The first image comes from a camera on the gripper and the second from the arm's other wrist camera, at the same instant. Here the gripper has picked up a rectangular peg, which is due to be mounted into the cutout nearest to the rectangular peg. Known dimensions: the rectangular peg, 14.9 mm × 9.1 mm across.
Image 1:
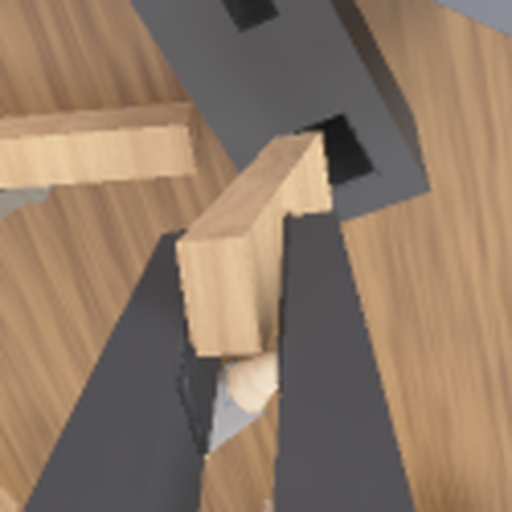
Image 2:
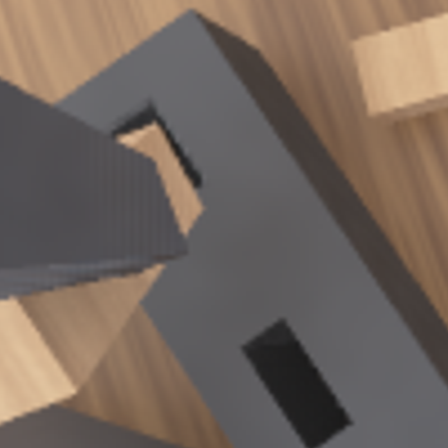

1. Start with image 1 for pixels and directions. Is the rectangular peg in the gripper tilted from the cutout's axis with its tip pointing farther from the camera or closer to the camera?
Farther
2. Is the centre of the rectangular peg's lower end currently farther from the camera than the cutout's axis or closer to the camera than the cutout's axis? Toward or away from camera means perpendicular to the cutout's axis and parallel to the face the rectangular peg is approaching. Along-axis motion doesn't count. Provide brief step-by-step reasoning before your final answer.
Image 1: tip at [303, 171], cutout at [335, 154]
Image 2: tip at [152, 177], cutout at [148, 161]
Let g be the gap along the axis, d the offset away from image 1's camera, and s the offset to the right in image 1
s ≈ -6.6 mm
In image 1 it looks 2.9 mm out along the axis: 0.62 g + 0.78 d + 0.02 s = 2.9
In image 2 it looks 2.2 mm across the axis (down is positive): -0.88 d + 0.47 s = 2.2
Solving: g = 12.5 mm, d = -6.0 mm
Answer: Closer
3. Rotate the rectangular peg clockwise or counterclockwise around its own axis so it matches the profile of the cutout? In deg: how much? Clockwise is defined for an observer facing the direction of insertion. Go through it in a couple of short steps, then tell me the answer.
Across its tip, its midline runs from [281, 174] to [326, 169]
Matched to the cutout, that would run from [282, 179] to [324, 163]
So it's rolled about 14° clockwise
Answer: 14 degrees counterclockwise
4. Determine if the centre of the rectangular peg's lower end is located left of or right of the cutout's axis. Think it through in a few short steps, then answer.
Tip at [303, 171], cutout at [335, 154]
Gap along the axis ≈ 12.4 mm
Pushed straight in, it lands at [302, 133]
Its miss has a component of 31.5 px left
Scale that way ≈ 4.75 px/mm
Offset = 31.5 / 4.75 = 6.6 mm
Answer: Left
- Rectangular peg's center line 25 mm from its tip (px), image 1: [279, 208]
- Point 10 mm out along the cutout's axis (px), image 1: [337, 186]
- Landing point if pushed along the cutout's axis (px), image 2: [192, 186]
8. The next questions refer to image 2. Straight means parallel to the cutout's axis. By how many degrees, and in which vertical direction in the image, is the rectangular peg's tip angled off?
18° up
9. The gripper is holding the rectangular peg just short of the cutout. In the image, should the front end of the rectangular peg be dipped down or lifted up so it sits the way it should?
down
